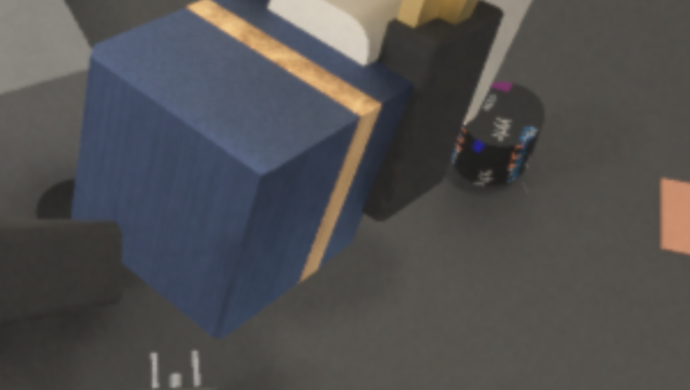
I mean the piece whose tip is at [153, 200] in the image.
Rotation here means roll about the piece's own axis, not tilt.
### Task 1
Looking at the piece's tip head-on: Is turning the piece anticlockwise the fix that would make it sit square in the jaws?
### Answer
Yes
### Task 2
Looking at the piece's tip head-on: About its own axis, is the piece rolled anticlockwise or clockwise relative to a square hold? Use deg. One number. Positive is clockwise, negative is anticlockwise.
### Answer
5
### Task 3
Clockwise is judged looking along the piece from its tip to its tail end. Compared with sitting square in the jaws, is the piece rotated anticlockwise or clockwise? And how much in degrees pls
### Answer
5° clockwise
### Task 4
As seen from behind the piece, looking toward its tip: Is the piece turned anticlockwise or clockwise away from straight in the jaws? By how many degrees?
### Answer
5° anticlockwise
